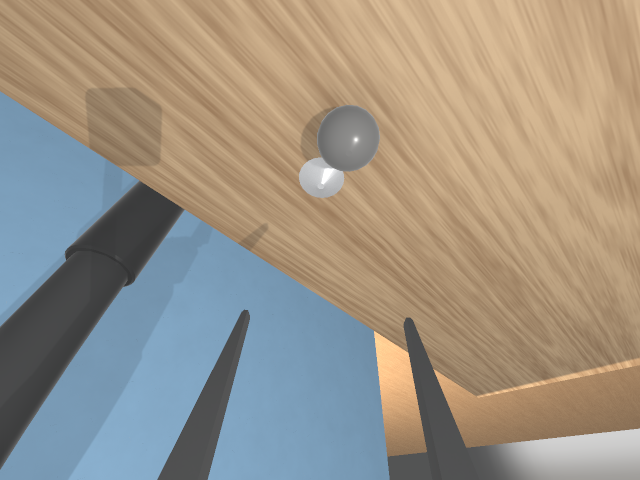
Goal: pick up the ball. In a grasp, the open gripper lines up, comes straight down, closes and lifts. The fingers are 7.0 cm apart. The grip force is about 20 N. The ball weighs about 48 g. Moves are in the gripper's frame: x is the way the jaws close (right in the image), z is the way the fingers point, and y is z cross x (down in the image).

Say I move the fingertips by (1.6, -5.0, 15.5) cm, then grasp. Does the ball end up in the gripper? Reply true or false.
false
